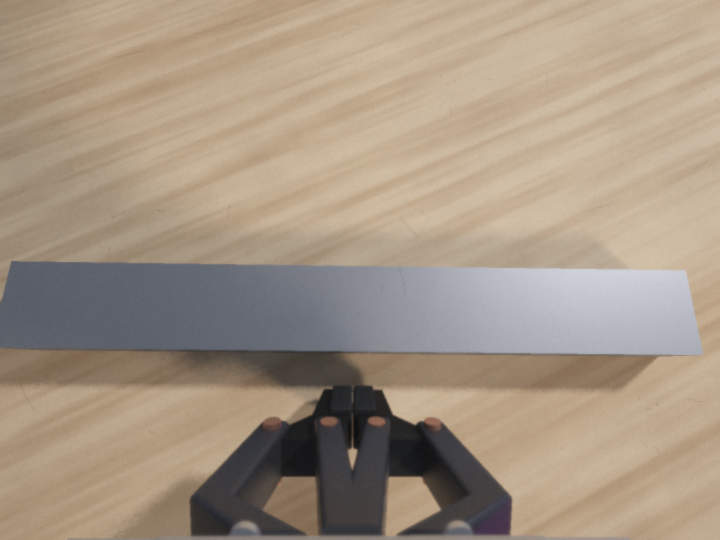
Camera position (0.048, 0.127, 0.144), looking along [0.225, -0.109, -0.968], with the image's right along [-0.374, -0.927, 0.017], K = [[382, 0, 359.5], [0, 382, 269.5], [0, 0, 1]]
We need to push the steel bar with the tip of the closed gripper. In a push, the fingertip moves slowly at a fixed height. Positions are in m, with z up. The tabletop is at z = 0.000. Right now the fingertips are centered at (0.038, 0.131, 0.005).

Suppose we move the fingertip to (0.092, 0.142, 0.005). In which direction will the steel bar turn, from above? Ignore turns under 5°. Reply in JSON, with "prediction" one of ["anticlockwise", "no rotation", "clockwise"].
{"prediction": "clockwise"}
